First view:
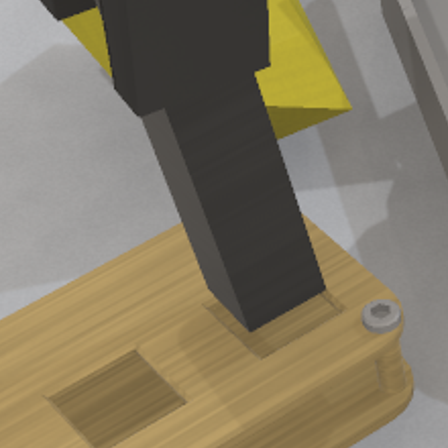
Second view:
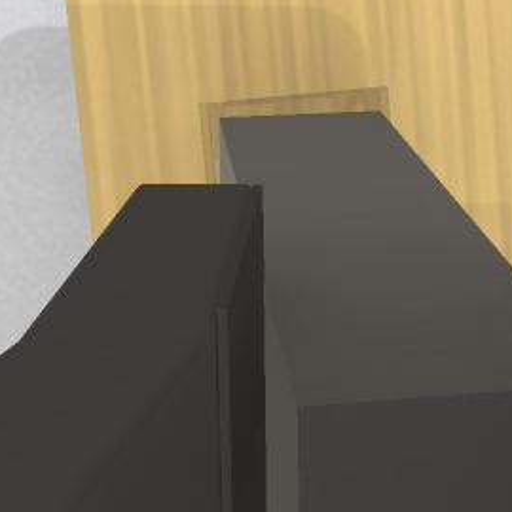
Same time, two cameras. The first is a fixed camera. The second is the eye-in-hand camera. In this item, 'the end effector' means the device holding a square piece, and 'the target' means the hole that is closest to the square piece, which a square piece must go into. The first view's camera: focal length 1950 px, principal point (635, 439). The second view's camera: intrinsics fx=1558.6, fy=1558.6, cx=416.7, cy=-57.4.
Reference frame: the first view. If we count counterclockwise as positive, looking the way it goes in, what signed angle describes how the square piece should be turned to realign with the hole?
4°
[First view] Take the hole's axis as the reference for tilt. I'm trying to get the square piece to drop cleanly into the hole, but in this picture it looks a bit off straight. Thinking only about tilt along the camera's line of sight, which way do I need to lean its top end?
Toward the camera
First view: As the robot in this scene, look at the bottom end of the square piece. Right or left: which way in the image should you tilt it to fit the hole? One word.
left
